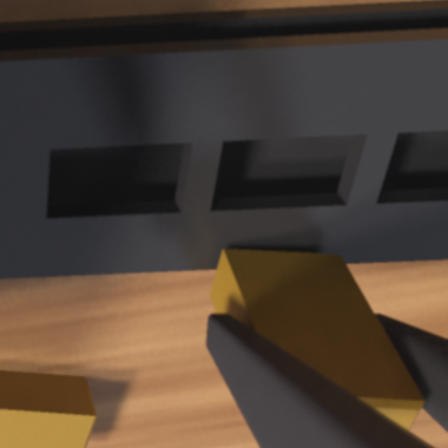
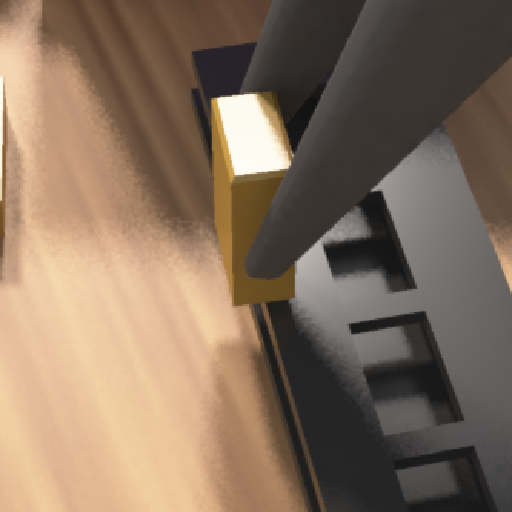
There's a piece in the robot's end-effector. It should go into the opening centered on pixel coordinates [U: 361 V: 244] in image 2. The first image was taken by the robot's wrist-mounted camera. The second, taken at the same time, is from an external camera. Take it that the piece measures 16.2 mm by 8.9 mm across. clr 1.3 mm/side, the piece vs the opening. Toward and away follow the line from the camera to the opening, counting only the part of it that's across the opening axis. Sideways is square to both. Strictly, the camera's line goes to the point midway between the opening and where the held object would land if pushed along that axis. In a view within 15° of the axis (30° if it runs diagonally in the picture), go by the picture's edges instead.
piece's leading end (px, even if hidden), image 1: (272, 271)
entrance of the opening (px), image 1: (286, 174)
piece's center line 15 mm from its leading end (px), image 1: (307, 350)
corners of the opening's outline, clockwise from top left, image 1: (223, 141), (367, 134), (347, 205), (210, 211)
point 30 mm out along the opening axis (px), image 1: (404, 333)
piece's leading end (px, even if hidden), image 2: (254, 263)
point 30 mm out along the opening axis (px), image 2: (381, 109)
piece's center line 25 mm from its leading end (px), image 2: (253, 143)
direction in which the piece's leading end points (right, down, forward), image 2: [0.01, 0.68, 0.73]
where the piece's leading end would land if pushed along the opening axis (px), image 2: (253, 266)
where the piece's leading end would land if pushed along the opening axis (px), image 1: (269, 268)
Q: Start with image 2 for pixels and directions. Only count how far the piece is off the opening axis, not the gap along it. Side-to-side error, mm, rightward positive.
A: -15.4 mm
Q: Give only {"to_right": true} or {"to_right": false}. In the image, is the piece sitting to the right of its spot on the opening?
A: {"to_right": false}
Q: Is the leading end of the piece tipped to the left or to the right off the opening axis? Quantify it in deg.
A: right, 3°
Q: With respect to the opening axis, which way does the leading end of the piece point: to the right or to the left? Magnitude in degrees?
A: right, 3°
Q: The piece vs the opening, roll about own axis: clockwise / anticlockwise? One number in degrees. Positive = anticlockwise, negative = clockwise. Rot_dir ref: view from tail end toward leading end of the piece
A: -3
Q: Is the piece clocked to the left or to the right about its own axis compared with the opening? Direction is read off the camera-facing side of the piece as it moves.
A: left
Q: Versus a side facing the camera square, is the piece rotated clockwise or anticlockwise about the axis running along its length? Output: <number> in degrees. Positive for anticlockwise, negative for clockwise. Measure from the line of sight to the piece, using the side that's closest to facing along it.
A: 10
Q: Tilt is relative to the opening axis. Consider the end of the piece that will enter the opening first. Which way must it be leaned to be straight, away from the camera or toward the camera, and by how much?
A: Away from the camera, 4°
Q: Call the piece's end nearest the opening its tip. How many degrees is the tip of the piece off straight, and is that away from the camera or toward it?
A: 4°, toward the camera
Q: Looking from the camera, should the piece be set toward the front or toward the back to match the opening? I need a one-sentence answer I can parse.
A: It should be set toward the back.
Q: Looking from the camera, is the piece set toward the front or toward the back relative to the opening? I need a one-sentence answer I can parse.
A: It is set toward the front.
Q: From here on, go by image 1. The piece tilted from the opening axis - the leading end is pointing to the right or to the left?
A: right
